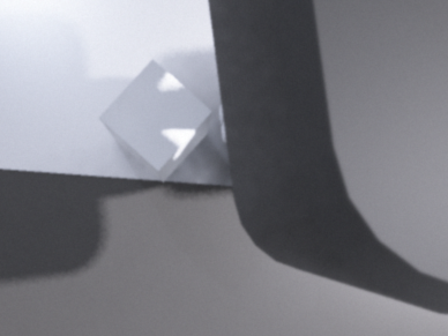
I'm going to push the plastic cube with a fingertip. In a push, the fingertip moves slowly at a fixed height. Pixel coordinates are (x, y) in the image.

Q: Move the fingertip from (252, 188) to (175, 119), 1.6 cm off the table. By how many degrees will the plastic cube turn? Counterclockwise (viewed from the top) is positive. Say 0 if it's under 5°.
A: 33
